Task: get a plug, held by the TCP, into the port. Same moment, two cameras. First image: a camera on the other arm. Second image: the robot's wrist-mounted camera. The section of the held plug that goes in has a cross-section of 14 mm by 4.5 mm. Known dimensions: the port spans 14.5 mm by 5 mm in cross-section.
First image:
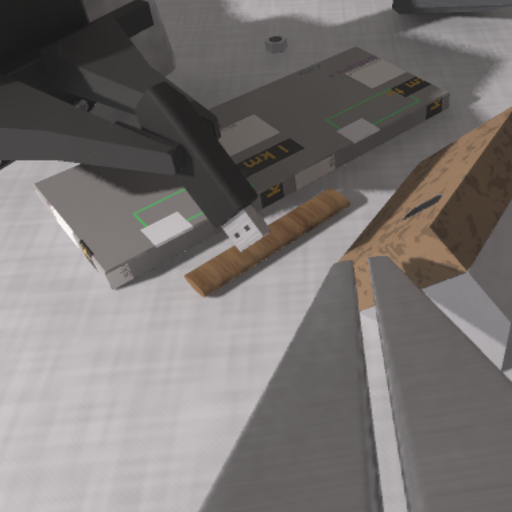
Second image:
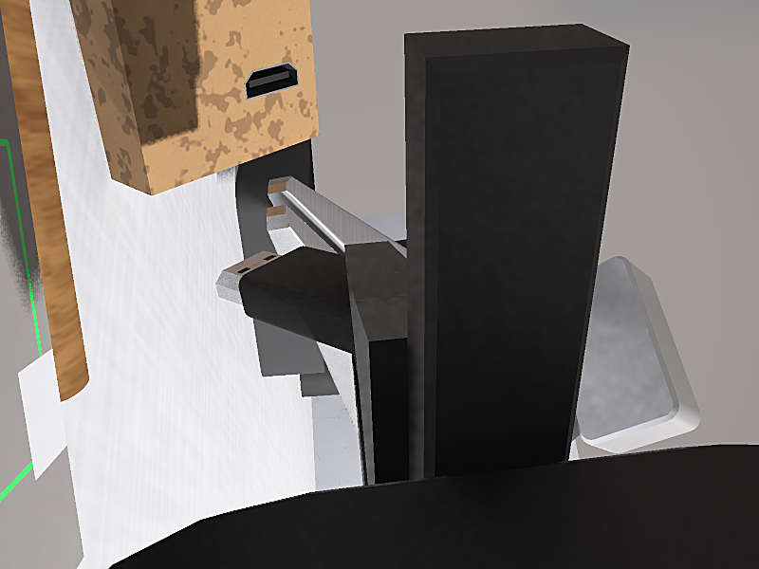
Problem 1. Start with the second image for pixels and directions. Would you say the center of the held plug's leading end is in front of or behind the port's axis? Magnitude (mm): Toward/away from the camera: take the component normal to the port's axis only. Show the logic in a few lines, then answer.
The second image: tip at [245, 270], port at [272, 79]
The first image: tip at [257, 240], port at [423, 206]
Let g be the gap along the axis, d the offset away from the second image's camera, and s the offset downward in the second image
s ≈ 37.9 mm
In the second image it looks 0.6 mm out along the axis: 0.67 g + 0.73 d - 0.14 s = 0.6
In the first image it looks 21.7 mm out along the axis: 0.97 g - 0.22 d - 0.06 s = 21.7
Solving: g = 22.0 mm, d = -12.1 mm
=> in front, 12.1 mm

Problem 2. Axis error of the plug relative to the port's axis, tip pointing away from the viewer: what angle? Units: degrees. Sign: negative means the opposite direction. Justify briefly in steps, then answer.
Tip at [245, 270]
20 mm back along its center line: [318, 292]
If it were straight, that would be at [320, 305]
The difference has a component of 5.3 px toward the viewer
At about 3.84 px/mm, that's 5.3 / 3.84 = 1.4 mm
Its back end leans asin(1.4 / 20) = 4° that way, so its tip points away from the viewer
=> 4

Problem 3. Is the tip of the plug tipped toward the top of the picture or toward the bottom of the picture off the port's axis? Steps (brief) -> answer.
Tip at [245, 270]
20 mm back along its center line: [318, 292]
If it were straight, that would be at [320, 305]
The difference has a component of 13.1 px toward the top of the picture
At about 5.81 px/mm, that's 13.1 / 5.81 = 2.3 mm
Its back end leans asin(2.3 / 20) = 7° that way, so its tip points toward the bottom of the picture
=> down
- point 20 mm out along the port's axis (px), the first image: [375, 149]
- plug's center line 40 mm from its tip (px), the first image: [164, 116]
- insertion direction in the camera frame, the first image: [0.64, 0.73, 0.22]
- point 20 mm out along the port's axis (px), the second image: [339, 93]
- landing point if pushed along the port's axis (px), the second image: [177, 239]
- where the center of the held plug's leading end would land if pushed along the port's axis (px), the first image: [311, 298]

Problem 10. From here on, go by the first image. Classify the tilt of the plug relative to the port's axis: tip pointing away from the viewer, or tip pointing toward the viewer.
toward

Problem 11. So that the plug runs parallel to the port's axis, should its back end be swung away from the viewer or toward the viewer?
toward
